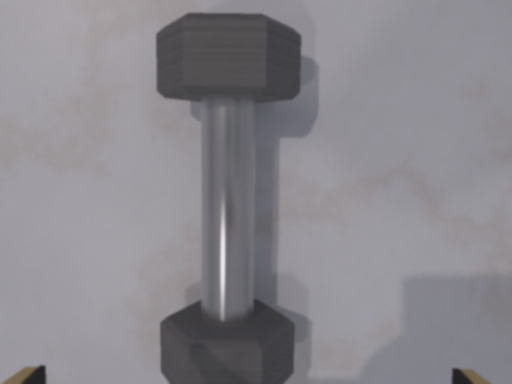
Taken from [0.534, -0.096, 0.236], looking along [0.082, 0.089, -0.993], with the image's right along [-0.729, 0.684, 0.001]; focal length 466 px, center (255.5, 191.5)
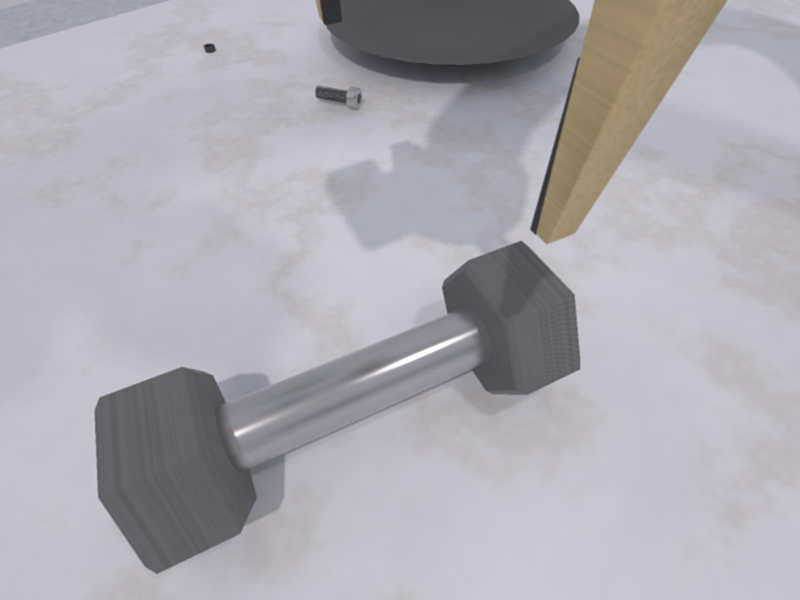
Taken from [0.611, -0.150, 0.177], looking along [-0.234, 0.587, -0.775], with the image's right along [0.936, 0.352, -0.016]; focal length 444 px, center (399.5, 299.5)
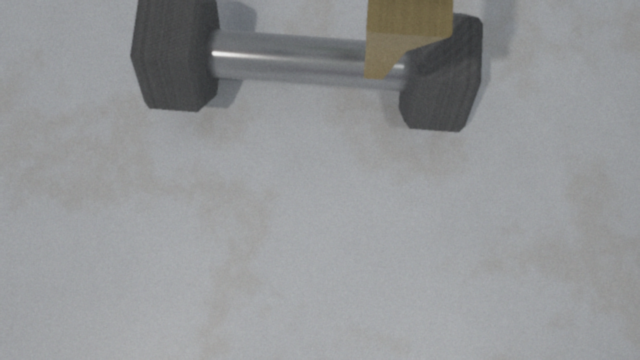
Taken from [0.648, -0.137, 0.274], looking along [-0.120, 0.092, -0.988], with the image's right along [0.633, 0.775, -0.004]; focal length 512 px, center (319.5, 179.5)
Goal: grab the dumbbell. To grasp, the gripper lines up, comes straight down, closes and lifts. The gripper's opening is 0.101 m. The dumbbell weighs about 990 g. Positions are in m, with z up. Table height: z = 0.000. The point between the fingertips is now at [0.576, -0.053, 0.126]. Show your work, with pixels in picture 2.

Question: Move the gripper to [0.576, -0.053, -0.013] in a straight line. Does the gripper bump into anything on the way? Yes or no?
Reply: Path of the gripper's tip: [409, 96] to [409, 383]
Height above the table: 0.126 m to -0.013 m
After 0.127 m, a finger hits the table at [360, 294].
Answer: Yes
